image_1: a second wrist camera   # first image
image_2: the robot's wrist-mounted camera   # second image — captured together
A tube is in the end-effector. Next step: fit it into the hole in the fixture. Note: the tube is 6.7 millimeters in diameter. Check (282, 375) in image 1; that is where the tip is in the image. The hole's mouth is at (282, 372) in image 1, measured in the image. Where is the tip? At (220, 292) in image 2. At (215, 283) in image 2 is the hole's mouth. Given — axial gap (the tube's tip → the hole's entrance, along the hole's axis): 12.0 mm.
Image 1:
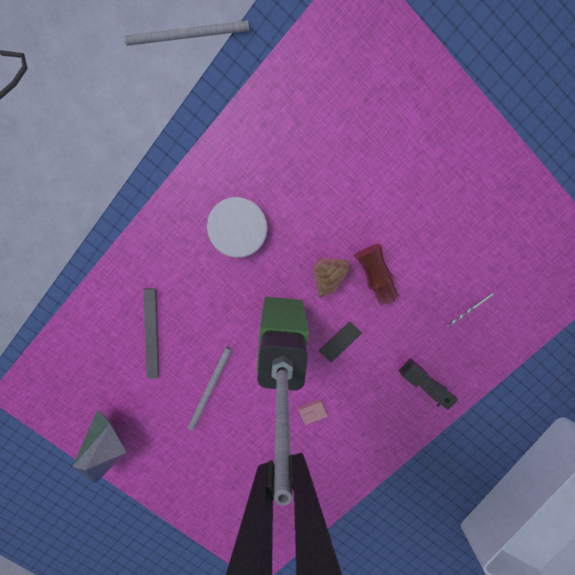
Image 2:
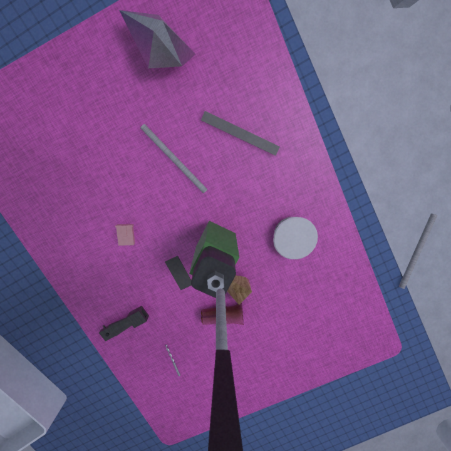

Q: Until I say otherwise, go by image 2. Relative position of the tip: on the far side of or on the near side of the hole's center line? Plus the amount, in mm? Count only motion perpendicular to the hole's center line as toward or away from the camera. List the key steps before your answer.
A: Image 2: tip at (220, 292), hole at (215, 283)
Image 1: tip at (282, 375), hole at (282, 372)
Let g be the gap along the axis, d the offset away from image 2's camera, and s the offset to the right in image 2
s ≈ 4.0 mm
In image 2 it looks 6.5 mm out along the axis: 0.44 g + 0.9 d - 0.02 s = 6.5
In image 1 it looks 1.8 mm out along the axis: 0.46 g - 0.29 d - 0.84 s = 1.8
Solving: g = 12.1 mm, d = 1.4 mm
Final answer: far side, 1.4 mm
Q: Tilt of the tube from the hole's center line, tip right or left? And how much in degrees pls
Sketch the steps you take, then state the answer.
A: Tip at (220, 292)
50 mm back along its center line: (221, 331)
If it were straight, that would be at (220, 331)
The difference has a component of 1.1 px right
At about 1.63 px/mm, that's 1.1 / 1.63 = 0.7 mm
Its tail end leans asin(0.7 / 50) = 1° that way, so its tip points left
Final answer: left, 1°
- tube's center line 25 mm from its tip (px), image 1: (282, 396)
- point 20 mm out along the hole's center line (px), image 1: (282, 388)
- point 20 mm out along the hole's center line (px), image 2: (215, 295)
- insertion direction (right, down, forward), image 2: [-0.01, -0.26, 0.97]
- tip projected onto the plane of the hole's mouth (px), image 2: (220, 285)
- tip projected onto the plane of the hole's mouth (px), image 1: (282, 366)
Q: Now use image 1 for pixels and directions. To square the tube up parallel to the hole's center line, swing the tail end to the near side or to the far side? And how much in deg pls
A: far side, 1°
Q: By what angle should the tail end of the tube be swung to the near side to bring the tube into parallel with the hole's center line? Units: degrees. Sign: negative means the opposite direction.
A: -1
